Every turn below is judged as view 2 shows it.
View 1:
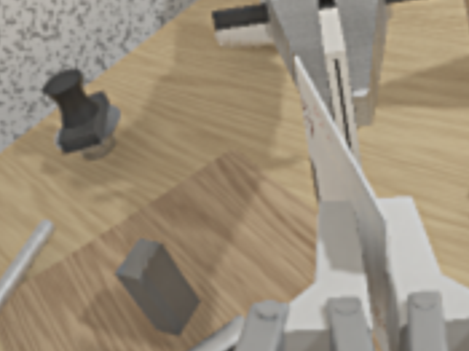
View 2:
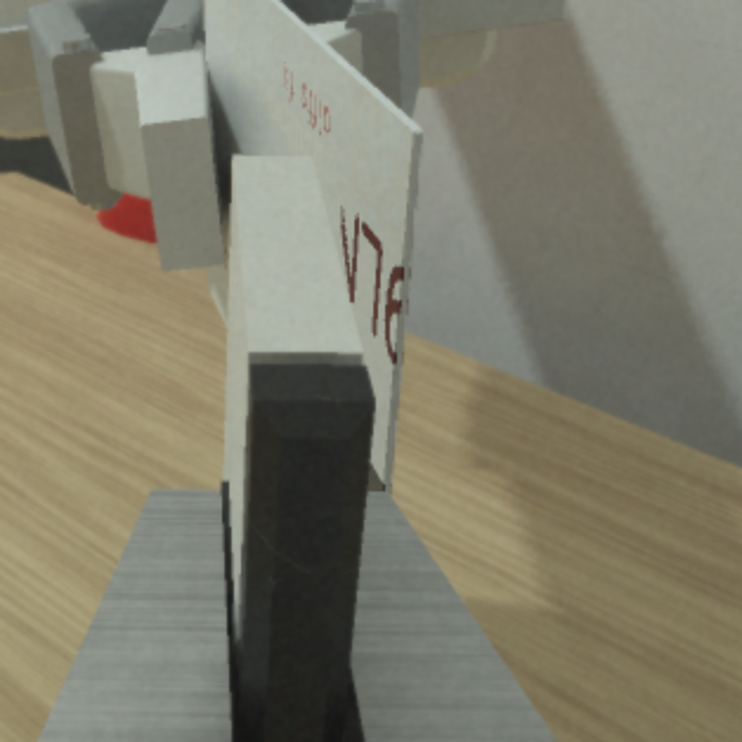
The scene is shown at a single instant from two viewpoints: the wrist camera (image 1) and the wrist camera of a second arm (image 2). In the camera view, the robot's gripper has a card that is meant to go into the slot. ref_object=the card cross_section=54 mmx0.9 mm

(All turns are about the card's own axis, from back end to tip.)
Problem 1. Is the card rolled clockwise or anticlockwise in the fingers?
clockwise
